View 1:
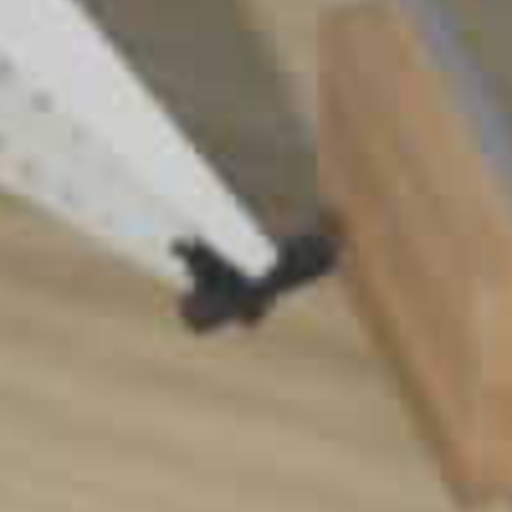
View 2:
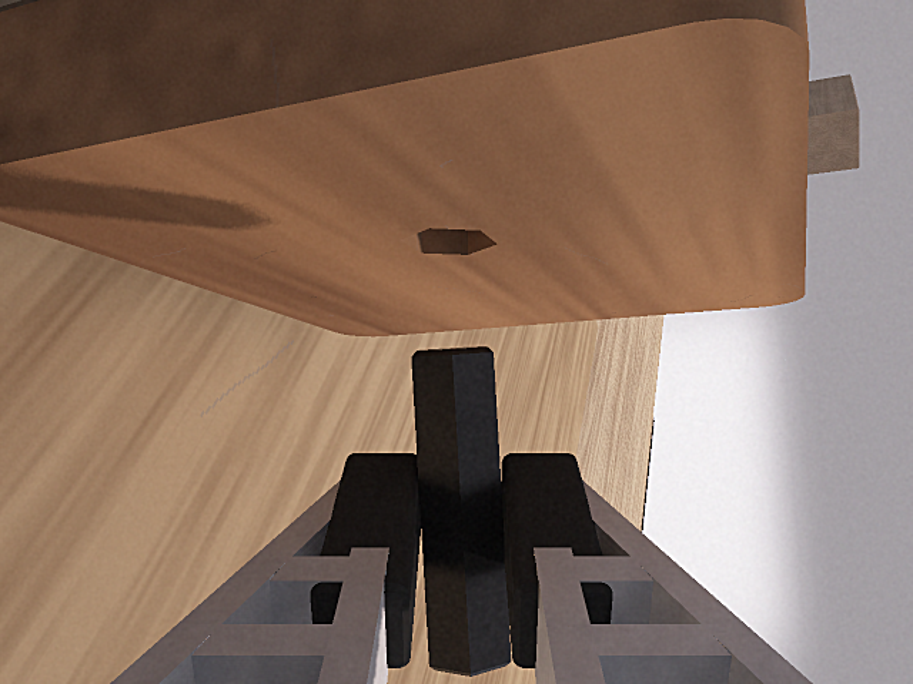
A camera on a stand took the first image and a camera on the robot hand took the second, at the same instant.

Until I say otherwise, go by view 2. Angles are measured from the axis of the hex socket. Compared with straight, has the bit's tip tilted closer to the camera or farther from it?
Closer to the camera.
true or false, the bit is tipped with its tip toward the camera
true
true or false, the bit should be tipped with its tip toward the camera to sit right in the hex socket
false
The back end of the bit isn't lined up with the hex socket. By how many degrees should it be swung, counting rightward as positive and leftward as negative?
-3.4°
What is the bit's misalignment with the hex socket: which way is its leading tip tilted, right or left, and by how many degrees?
Left, 3.4 degrees
